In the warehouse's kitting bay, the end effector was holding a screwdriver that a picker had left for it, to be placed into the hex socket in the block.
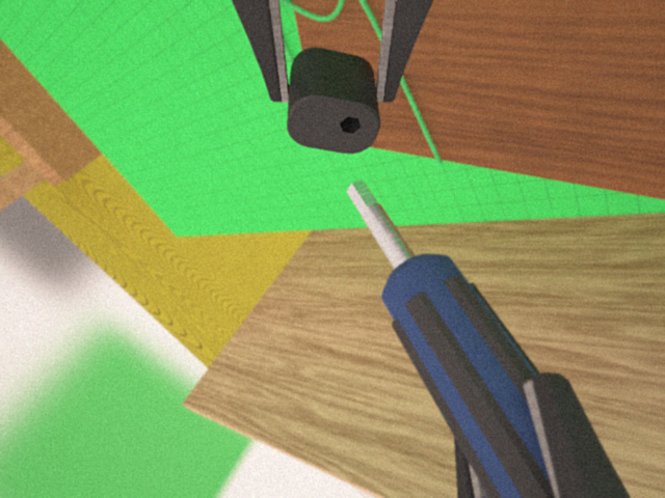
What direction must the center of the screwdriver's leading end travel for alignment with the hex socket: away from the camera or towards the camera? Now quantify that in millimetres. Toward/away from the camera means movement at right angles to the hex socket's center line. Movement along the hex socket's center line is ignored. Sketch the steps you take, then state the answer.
Leading end at (356, 187), hex socket at (350, 125)
Gap along the axis ≈ 25.1 mm
Pushed straight in, it lands at (351, 128)
Its miss has a component of 3.7 px away from the camera
Scale that way ≈ 2.56 px/mm
Offset = 3.7 / 2.56 = 1.4 mm
Answer: towards, 1.4 mm

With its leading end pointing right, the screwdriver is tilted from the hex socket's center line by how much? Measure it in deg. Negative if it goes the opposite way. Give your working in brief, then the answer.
Leading end at (356, 187)
50 mm back along its center line: (454, 338)
If it were straight, that would be at (369, 359)
The difference has a component of 87.9 px right
At about 4.69 px/mm, that's 87.9 / 4.69 = 18.7 mm
Its back end leans asin(18.7 / 50) = 22° that way, so its leading end points left
Answer: -22

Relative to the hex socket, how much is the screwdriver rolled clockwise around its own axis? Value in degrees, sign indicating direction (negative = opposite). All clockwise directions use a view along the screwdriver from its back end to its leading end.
-16

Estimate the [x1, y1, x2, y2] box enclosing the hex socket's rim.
[340, 116, 360, 133]

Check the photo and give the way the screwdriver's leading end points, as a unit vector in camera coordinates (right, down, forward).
[-0.40, -0.74, 0.55]
